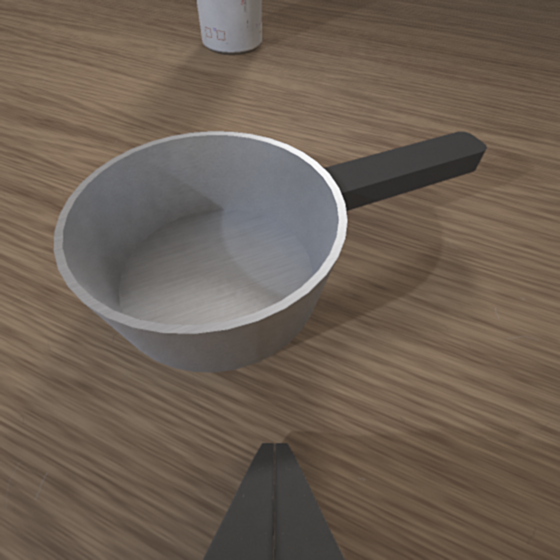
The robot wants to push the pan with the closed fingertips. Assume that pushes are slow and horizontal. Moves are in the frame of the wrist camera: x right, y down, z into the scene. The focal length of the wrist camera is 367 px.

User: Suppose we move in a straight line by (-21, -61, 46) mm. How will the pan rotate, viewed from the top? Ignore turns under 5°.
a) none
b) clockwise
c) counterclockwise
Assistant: a

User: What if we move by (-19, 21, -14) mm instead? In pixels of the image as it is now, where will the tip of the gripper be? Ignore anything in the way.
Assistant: (222, 524)

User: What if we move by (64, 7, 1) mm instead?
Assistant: (429, 467)
